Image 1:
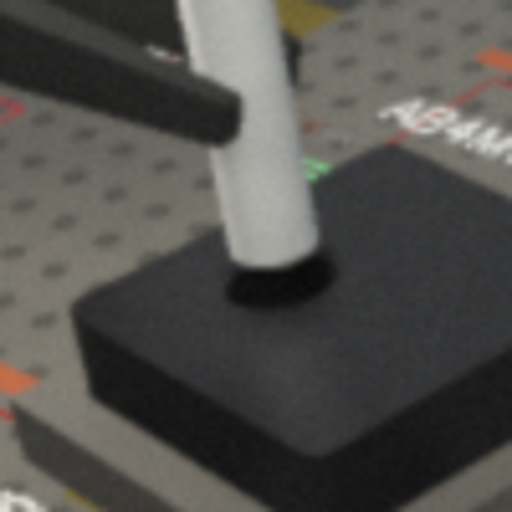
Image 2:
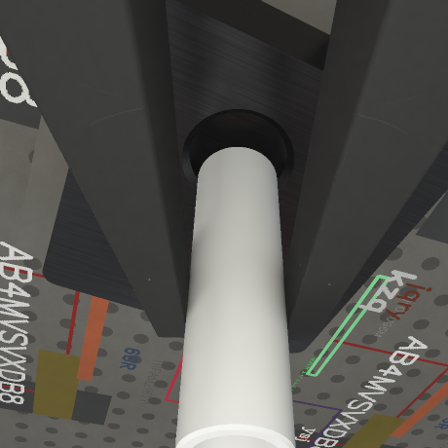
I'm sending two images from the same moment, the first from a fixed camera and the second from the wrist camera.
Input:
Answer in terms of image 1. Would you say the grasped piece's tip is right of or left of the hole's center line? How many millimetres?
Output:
0.0 mm

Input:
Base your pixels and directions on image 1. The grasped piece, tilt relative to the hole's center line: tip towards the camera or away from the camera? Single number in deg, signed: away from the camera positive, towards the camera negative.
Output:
-0.1
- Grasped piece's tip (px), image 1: (274, 243)
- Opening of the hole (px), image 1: (280, 274)
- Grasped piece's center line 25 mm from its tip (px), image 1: (252, 130)
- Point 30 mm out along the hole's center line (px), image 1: (253, 140)
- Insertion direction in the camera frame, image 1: [0.06, 0.87, 0.49]
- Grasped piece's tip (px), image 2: (237, 182)
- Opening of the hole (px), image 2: (238, 162)
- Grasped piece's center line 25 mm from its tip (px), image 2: (236, 264)
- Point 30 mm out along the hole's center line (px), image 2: (237, 255)
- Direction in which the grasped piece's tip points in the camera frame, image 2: [0.01, -0.76, 0.64]
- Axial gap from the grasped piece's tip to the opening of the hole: 7.2 mm
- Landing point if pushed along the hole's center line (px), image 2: (237, 162)
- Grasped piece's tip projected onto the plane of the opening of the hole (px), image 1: (280, 274)

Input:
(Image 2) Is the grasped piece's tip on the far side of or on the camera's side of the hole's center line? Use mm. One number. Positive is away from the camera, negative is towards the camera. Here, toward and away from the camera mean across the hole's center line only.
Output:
0.1
